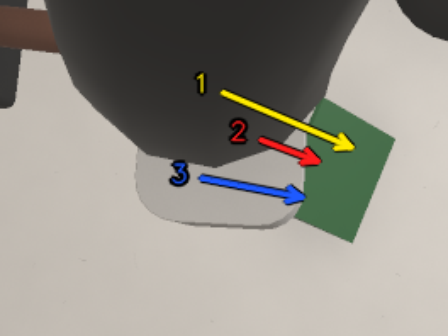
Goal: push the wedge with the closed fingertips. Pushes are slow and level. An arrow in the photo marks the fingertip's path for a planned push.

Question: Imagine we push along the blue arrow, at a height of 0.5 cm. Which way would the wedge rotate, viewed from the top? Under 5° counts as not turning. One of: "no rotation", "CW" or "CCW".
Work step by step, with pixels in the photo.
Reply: The push goes from [201, 178] to [301, 197].
In the photo, it goes mostly right.
The center of mass is at [325, 167].
The push's line passes below the center of mass.
Pushing right, below the center of mass, turns it counterclockwise.
Answer: CCW
